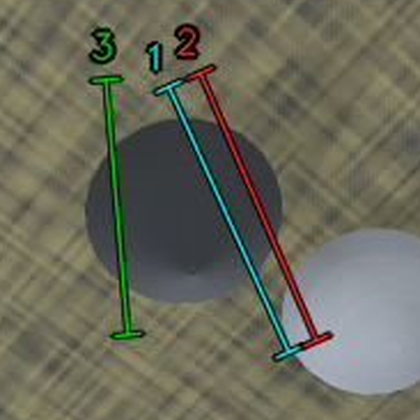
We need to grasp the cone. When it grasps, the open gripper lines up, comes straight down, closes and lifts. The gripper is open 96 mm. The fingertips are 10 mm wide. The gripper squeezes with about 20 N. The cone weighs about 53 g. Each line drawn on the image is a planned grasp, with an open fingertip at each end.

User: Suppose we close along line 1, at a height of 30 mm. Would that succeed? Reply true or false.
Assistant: false
